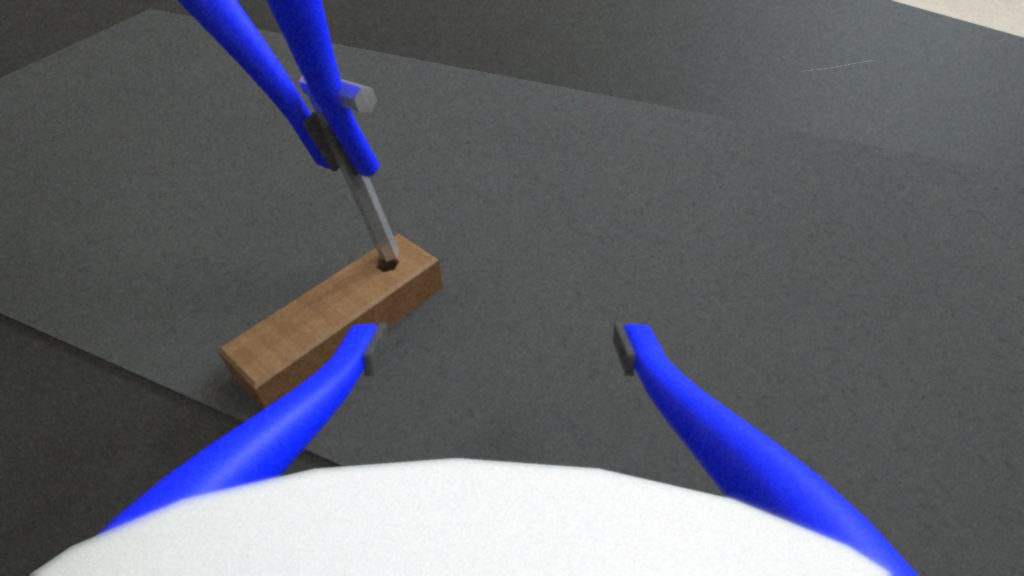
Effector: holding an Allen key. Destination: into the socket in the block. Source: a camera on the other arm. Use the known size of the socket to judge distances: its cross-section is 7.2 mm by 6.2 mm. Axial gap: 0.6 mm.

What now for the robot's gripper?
Tilt the Allen key's upper end 8 degrees to the right and 4 degrees nearer to the camera, pivoting on its tip. Shift the Allen key 1.8 mm to the left and 3.0 mm nearer to the camera. Then guide it straight in.

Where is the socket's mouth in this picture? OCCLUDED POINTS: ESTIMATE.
x=386, y=263

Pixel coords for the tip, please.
x=390, y=255

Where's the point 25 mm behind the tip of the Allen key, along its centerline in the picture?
x=364, y=195

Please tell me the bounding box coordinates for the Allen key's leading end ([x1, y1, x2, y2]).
[382, 250, 398, 261]

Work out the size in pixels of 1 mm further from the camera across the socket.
2.0

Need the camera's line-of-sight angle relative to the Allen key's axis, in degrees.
53 degrees

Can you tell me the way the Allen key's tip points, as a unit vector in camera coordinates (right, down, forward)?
[0.18, 0.70, 0.69]

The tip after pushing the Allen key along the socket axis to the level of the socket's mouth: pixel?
x=390, y=256

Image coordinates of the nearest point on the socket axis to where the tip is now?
x=386, y=262
